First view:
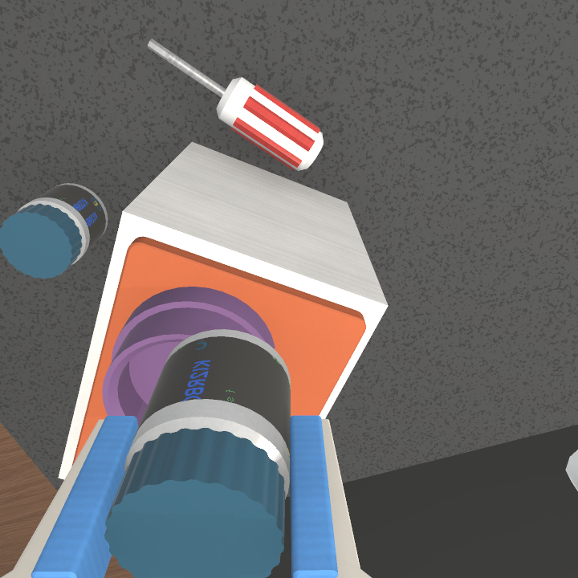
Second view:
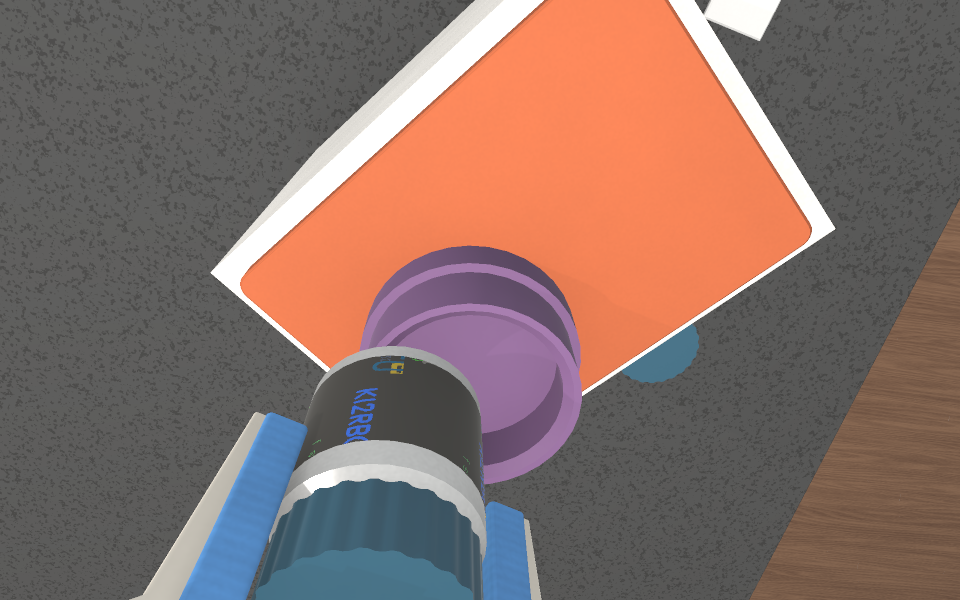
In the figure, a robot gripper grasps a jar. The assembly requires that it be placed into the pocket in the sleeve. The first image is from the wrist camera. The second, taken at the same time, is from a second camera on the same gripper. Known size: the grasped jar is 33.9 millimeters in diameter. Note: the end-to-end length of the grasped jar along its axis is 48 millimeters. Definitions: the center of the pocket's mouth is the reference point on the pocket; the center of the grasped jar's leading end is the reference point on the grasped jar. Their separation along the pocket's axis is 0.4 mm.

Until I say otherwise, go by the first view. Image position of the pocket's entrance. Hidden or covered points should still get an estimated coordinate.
x=185, y=403
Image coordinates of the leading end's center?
x=227, y=379
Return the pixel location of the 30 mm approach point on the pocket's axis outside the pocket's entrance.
x=159, y=493
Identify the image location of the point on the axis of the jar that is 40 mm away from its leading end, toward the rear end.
x=202, y=506
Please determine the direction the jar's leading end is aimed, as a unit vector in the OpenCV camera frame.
[0.01, -0.46, 0.89]
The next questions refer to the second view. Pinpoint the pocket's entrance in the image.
x=470, y=401
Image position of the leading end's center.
x=397, y=410
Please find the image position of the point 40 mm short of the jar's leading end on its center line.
x=374, y=580
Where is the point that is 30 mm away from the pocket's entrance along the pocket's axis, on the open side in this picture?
x=471, y=514
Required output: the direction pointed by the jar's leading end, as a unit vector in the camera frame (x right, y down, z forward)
[-0.03, -0.47, 0.88]
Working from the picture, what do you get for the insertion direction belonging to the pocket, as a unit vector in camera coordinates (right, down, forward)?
[-0.02, -0.46, 0.89]
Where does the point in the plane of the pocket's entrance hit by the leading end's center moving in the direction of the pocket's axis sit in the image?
x=397, y=409
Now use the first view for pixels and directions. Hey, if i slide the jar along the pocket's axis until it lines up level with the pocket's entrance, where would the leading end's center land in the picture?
x=227, y=378
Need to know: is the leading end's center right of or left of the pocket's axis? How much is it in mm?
Right, 9.8 mm
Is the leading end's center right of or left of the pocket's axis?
Right
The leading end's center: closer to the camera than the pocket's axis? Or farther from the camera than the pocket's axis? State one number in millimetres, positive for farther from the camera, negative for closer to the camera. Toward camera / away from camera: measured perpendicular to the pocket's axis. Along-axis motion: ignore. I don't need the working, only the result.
-11.5
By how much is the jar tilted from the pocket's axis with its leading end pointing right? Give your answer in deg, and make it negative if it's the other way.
0.9
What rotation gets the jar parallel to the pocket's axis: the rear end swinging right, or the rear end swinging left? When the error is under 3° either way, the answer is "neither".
neither
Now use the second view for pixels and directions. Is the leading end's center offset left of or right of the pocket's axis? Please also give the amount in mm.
Left, 14.7 mm
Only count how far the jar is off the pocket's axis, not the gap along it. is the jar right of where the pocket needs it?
no
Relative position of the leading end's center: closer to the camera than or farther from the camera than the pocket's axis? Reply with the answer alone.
Farther
